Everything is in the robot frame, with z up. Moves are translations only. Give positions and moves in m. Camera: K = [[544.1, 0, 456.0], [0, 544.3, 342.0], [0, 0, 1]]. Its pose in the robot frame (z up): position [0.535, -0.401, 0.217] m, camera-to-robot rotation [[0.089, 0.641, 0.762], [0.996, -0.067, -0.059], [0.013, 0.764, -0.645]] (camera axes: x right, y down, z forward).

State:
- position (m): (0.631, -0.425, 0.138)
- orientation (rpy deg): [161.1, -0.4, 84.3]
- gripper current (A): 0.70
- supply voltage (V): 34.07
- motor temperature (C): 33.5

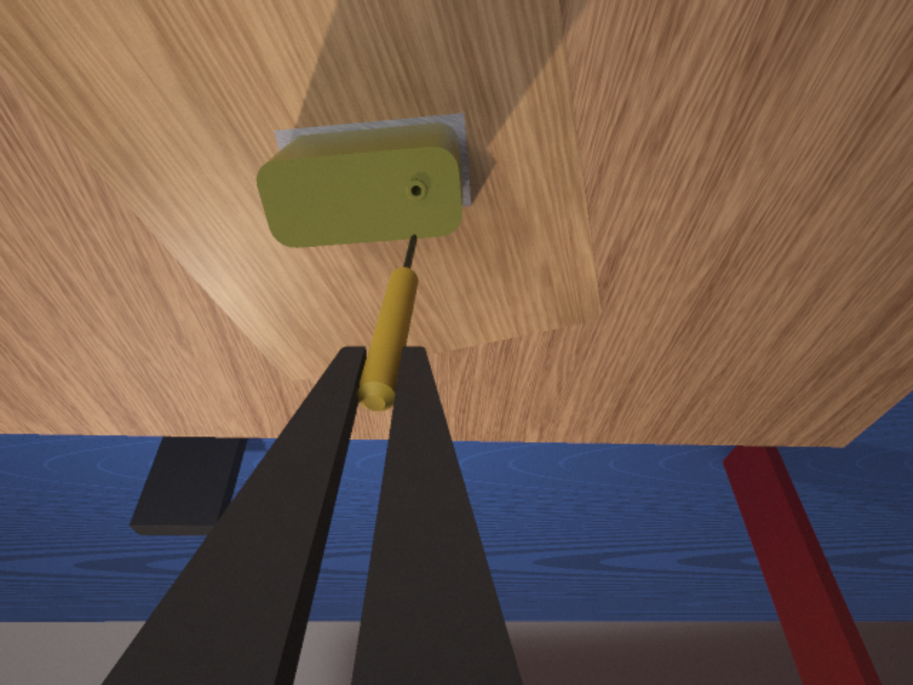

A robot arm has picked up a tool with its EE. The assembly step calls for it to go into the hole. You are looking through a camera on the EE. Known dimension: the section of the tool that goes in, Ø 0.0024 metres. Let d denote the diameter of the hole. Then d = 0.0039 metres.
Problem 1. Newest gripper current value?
0.70 A

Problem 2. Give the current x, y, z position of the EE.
(0.631, -0.425, 0.138)

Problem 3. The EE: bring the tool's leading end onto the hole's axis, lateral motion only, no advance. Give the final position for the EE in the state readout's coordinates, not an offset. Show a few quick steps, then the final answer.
Now at (0.631, -0.425, 0.138)
Move by (-0.006, -0.001, -0.002)
x: 0.631 - 0.006 = 0.625
y: -0.425 - 0.001 = -0.426
z: 0.138 - 0.002 = 0.136
Answer: (0.625, -0.426, 0.136)
